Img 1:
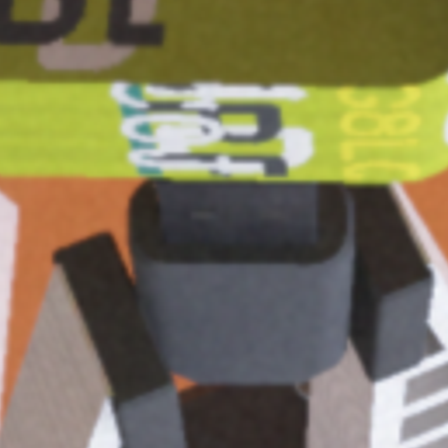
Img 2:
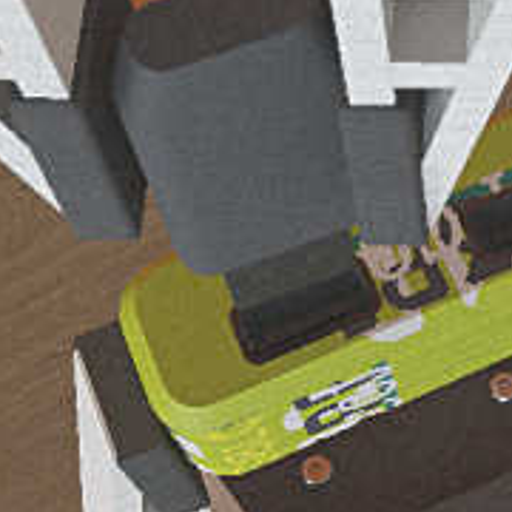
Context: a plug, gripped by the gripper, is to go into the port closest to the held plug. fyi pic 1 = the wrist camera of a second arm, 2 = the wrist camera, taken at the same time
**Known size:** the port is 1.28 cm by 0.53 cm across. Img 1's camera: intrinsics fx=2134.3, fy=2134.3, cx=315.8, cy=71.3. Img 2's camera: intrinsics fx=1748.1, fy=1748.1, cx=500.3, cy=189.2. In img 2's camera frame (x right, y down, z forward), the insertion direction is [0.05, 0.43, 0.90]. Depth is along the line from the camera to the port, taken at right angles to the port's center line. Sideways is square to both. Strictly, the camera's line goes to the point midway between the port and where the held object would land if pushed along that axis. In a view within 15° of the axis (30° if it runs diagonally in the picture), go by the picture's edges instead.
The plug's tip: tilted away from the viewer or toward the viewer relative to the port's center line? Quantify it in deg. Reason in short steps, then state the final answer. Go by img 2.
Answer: If it were straight, the plug would be seen about 25° from end-on
It's seen about 25° from end-on
Its tail end leans 25 - 25 = 0°
So: 0°
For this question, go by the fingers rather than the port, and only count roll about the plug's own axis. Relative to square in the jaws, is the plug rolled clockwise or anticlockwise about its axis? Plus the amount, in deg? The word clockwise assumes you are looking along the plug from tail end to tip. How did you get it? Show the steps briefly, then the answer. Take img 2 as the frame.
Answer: Across its tip, its midline runs from (228, 292) to (350, 247)
Square in the fingers, that would run from (226, 268) to (354, 271)
So it's rolled about 24° anticlockwise
So: anticlockwise, 24°
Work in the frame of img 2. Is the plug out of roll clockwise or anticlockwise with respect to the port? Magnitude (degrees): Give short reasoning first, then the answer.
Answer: Across its tip, its midline runs from (228, 292) to (350, 247)
Matched to the port, that would run from (229, 294) to (349, 245)
So it's rolled about 2° clockwise
So: clockwise, 2°
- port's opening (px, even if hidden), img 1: (227, 93)
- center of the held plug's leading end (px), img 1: (236, 155)
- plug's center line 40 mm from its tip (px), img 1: (247, 338)
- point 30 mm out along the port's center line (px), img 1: (255, 255)
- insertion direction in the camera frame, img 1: [-0.04, -0.45, -0.89]
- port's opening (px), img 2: (305, 309)
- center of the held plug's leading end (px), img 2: (290, 269)
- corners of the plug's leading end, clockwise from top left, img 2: (221, 271), (342, 227), (358, 267), (236, 312)
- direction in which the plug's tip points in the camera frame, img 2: [0.01, 0.45, 0.89]
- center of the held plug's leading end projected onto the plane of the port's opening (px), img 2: (306, 310)
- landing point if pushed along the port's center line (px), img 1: (226, 94)
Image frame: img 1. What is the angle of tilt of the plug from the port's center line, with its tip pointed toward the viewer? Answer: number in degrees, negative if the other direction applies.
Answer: +1
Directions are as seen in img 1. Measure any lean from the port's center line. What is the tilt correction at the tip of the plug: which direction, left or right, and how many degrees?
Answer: Left, 3°
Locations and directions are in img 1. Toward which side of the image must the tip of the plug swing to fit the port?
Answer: Left
